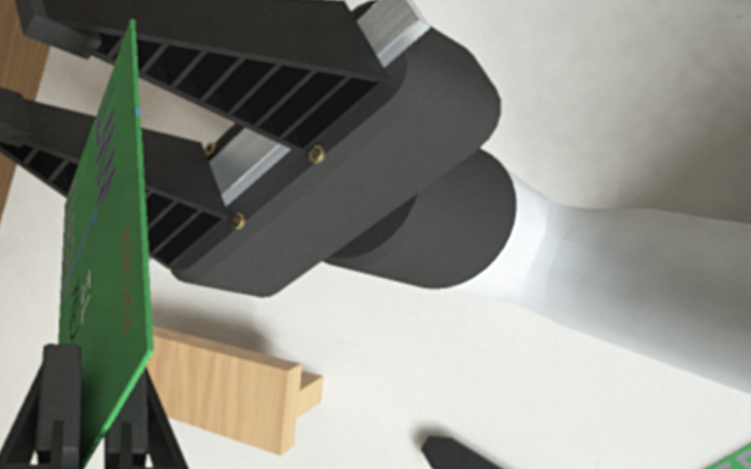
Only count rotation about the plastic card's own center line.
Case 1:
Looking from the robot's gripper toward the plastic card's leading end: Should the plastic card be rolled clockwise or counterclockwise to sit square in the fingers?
Counterclockwise
